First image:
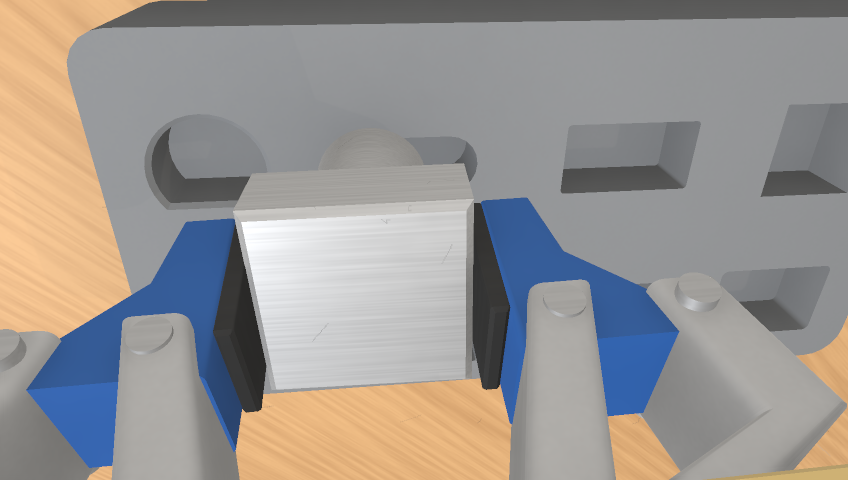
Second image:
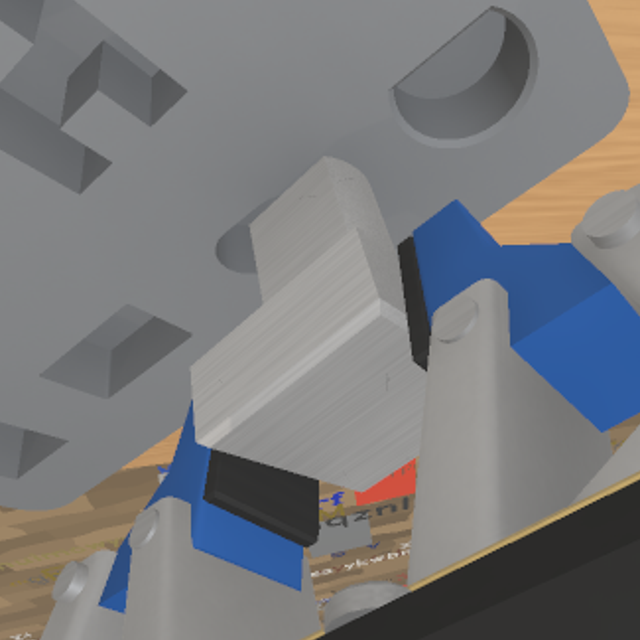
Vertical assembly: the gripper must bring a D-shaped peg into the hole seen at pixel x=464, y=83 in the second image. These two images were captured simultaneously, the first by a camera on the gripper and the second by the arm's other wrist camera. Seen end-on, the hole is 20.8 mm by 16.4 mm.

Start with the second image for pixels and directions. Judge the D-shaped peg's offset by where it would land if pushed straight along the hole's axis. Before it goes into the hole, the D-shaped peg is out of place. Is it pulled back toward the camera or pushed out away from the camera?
Pushed out

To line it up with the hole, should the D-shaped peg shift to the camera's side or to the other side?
the camera's side

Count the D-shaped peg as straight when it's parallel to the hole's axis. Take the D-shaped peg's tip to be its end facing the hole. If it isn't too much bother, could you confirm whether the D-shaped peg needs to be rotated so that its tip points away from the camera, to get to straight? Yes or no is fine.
No

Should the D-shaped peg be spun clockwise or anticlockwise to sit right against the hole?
clockwise

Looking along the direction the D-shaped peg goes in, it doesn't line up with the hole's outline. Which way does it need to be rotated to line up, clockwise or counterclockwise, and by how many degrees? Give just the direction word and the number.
clockwise 2

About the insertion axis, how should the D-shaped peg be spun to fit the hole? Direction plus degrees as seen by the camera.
CW 2°

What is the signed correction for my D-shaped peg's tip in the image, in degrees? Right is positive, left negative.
3°

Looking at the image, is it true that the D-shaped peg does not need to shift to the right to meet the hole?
No

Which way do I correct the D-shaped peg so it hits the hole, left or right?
right
